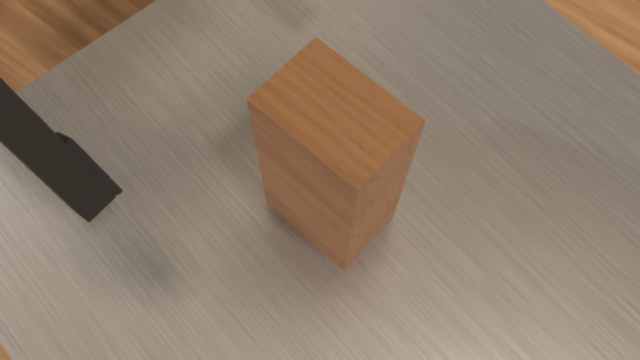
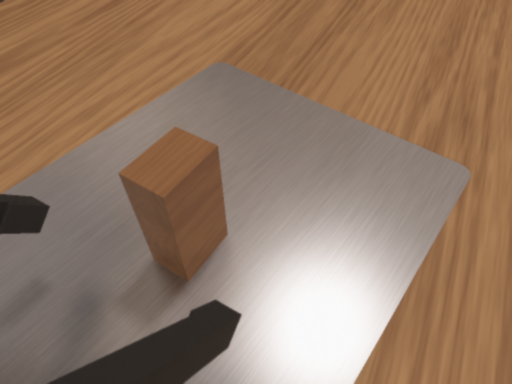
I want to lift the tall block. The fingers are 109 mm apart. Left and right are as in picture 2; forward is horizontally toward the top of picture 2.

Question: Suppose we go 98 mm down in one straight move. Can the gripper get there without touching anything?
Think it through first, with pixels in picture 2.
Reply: Path of the gripper's tip: (119, 262) to (159, 334)
Height above the table: 50 mm to -48 mm
After 46 mm, a finger hits the table at (70, 271).
Answer: No.
